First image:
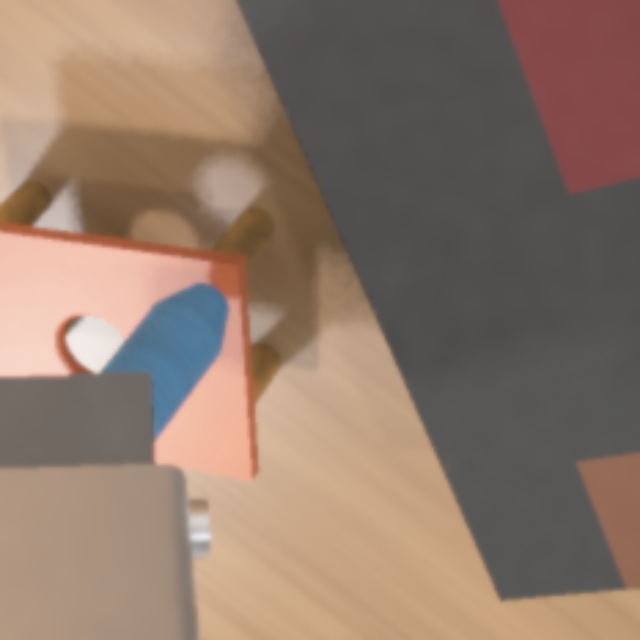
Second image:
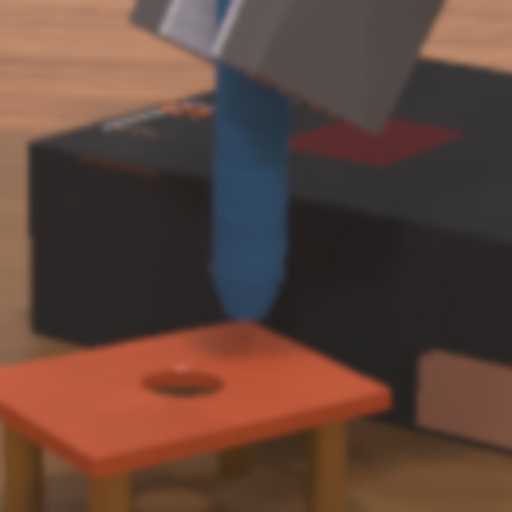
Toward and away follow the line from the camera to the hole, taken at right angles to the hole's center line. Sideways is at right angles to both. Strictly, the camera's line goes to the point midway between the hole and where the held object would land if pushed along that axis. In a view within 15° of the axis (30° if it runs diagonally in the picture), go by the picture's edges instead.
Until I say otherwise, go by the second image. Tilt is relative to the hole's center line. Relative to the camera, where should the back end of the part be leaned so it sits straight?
Away from the camera
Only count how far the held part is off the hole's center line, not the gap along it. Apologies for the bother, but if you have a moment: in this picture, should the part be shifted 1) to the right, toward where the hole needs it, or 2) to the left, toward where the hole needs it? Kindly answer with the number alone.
2
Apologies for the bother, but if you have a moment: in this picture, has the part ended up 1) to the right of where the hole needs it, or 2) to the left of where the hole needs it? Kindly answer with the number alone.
1
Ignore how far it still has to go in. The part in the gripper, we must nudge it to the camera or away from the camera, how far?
To the camera, 19.6 mm.
